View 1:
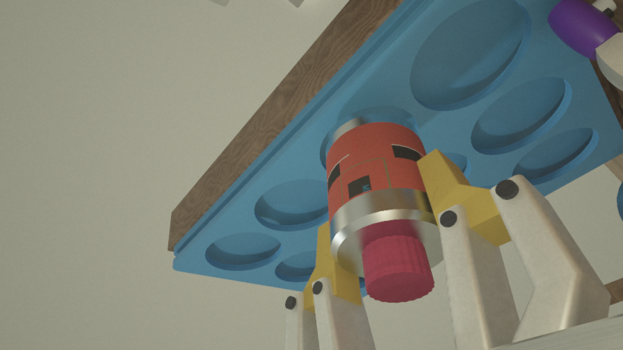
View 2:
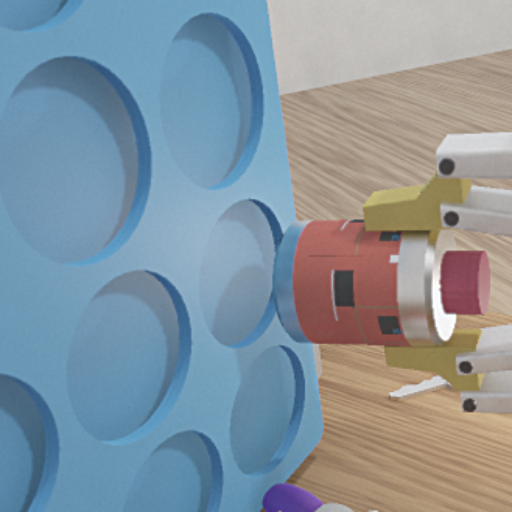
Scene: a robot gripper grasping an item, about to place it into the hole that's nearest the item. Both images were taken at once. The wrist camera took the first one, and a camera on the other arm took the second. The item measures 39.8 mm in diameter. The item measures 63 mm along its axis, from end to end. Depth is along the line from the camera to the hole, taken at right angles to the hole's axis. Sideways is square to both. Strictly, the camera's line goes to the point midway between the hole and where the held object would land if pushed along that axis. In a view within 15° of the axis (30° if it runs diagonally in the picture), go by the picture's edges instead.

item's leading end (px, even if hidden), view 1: x=372, y=149
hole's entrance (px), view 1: x=369, y=147
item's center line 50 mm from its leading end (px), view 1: x=392, y=251
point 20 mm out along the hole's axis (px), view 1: x=382, y=178
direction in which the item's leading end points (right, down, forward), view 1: [0.00, -0.71, 0.70]
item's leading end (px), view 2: x=295, y=282
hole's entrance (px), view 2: x=246, y=274
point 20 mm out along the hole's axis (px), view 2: x=300, y=284
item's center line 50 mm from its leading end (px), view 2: x=444, y=283
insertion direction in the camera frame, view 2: [-0.91, -0.19, 0.36]
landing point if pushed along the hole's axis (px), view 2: x=265, y=277
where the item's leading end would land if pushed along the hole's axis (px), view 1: x=364, y=131

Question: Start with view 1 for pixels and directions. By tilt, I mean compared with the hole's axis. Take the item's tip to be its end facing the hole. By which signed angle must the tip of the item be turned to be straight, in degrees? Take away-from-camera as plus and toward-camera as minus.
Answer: -7.5°

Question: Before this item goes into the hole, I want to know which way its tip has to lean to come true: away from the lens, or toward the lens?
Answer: Toward the lens

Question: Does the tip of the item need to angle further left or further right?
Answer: Further left

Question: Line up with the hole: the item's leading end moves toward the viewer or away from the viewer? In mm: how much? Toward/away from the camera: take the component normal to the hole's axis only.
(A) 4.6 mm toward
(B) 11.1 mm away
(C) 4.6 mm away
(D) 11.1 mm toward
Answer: B

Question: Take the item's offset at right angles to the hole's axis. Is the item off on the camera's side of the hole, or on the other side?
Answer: the camera's side
